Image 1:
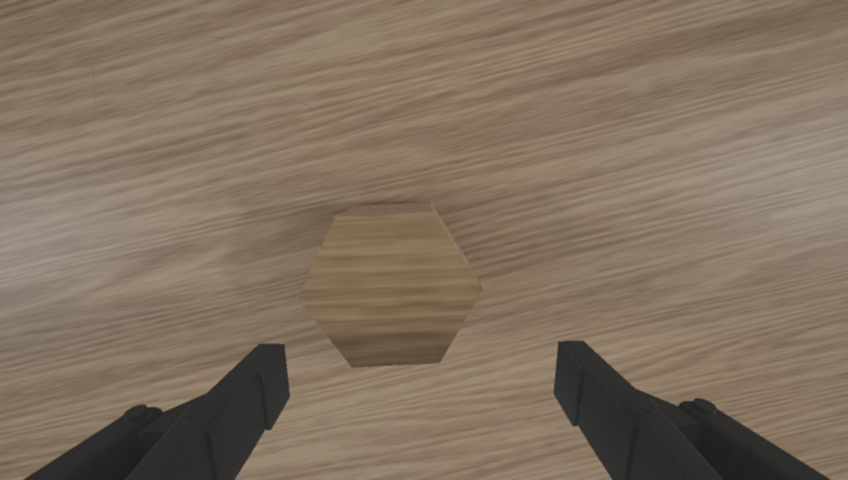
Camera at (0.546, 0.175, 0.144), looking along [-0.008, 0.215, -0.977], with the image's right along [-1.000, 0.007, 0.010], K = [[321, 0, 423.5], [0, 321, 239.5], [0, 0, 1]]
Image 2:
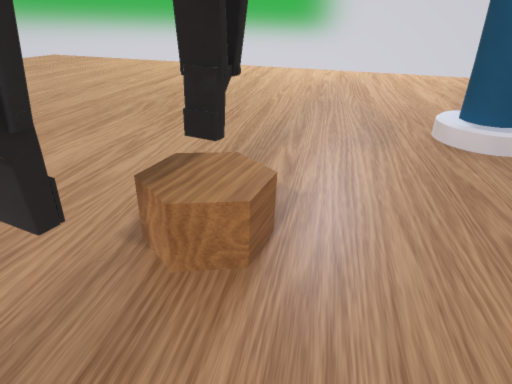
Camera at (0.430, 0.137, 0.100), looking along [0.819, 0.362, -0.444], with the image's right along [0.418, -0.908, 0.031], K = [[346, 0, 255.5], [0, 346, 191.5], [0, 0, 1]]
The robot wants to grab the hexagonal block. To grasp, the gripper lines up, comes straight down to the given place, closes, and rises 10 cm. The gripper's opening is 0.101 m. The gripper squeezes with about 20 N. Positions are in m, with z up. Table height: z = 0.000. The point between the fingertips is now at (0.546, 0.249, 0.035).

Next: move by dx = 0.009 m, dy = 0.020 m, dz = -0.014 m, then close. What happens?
The fingers miss it, and close on air.

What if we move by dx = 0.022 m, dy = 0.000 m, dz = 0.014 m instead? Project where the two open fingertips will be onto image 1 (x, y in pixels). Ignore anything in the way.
(203, 398) and (507, 394)

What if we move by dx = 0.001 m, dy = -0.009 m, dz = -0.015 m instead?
(297, 329) and (540, 326)

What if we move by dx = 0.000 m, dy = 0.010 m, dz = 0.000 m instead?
(290, 392) and (553, 389)

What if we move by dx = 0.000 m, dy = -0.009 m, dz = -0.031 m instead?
(312, 311) and (529, 309)

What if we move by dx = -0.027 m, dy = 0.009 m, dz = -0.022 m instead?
(370, 357) and (593, 355)

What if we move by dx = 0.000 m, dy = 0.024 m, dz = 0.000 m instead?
(293, 425) and (550, 421)
